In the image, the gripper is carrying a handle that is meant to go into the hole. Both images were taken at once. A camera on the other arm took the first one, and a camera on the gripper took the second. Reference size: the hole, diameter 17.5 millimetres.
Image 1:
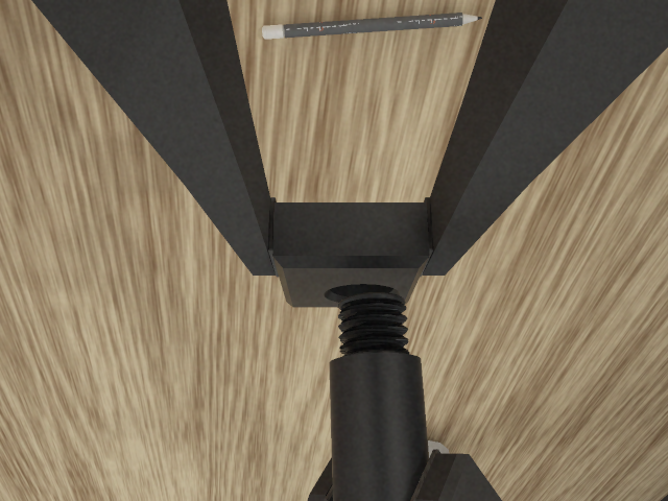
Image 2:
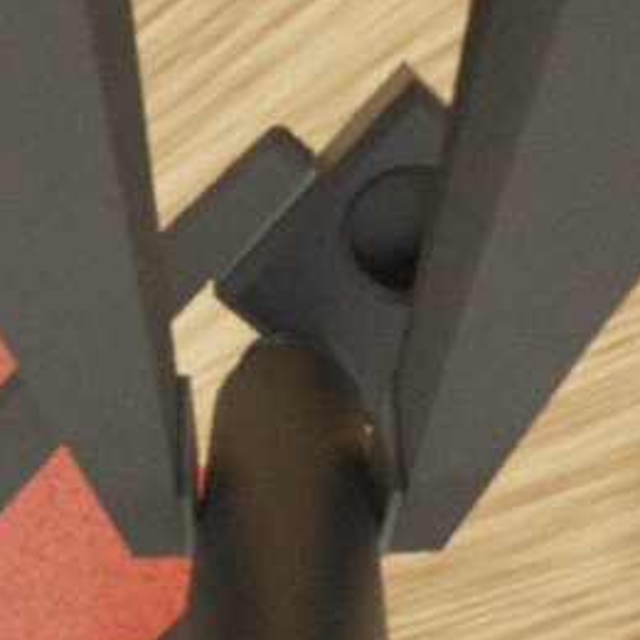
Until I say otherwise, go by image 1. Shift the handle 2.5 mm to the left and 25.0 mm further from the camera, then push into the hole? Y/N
Yes. It's already straight, so go ahead.
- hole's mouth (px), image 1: (361, 294)
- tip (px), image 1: (371, 301)
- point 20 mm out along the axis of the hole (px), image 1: (362, 368)
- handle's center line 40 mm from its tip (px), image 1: (381, 488)
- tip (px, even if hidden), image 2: (289, 378)
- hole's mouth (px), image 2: (411, 236)
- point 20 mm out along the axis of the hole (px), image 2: (428, 281)
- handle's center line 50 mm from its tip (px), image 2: (286, 550)
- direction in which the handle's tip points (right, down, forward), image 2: [0.00, -0.43, 0.90]
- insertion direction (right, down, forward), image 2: [-0.04, -0.44, 0.90]
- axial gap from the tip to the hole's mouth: 8.5 mm
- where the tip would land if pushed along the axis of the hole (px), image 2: (287, 356)
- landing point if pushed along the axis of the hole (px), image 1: (370, 266)
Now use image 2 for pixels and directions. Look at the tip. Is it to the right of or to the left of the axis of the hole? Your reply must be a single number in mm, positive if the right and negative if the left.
-21.1
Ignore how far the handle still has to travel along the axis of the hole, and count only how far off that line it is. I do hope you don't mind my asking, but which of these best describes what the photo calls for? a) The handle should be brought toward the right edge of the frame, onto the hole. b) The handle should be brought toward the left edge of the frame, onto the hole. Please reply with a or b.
a
